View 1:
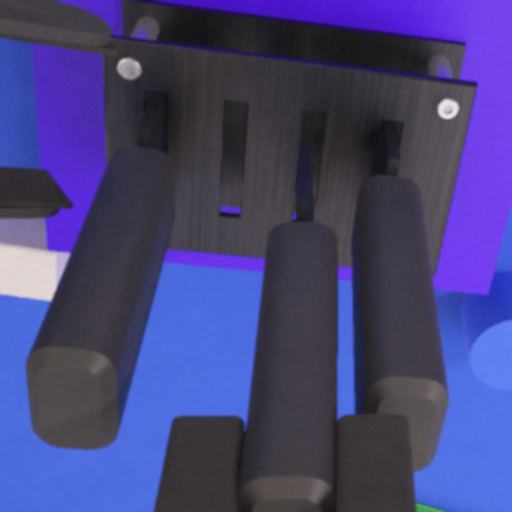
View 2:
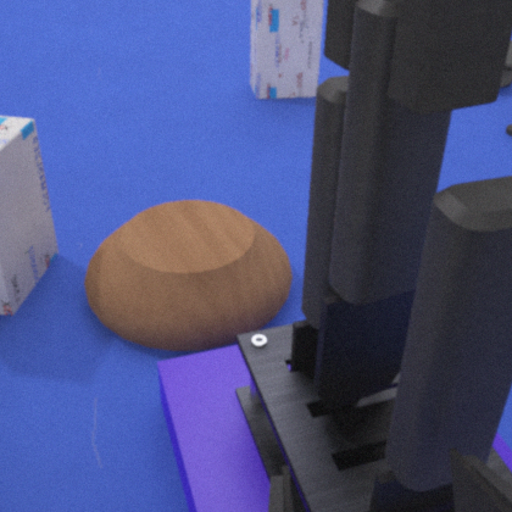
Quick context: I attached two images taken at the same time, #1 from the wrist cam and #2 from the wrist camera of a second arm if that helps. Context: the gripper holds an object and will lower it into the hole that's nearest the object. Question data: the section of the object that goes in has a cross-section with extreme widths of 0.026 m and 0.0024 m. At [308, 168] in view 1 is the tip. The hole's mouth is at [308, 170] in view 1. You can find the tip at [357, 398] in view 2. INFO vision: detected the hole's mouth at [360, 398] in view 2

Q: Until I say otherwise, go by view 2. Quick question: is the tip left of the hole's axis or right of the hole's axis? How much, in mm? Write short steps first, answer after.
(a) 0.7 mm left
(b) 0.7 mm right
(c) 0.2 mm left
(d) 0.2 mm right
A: Tip at [357, 398], hole at [360, 398]
Gap along the axis ≈ 0.2 mm
Pushed straight in, it lands at [357, 398]
Its miss has a component of 2.7 px left
Scale that way ≈ 3.88 px/mm
Offset = 2.7 / 3.88 = 0.7 mm
Answer: a
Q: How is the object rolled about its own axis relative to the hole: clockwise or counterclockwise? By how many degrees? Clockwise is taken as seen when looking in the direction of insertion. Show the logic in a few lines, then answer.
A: Across its tip, its midline runs from [328, 409] to [385, 388]
Matched to the hole, that would run from [326, 406] to [387, 391]
So it's rolled about 7° counterclockwise
Answer: Counterclockwise, 7°
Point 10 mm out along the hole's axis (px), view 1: [307, 193]
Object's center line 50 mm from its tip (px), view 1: [301, 304]
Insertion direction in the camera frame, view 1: [-0.04, -0.60, 0.80]
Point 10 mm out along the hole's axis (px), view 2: [364, 370]
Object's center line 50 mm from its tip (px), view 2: [380, 239]
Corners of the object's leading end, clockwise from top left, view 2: [327, 407], [384, 386], [386, 389], [329, 410]
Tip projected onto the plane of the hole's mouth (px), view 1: [308, 167]
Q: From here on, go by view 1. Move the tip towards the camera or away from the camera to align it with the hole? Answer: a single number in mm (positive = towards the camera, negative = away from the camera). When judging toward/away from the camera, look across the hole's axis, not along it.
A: -0.8
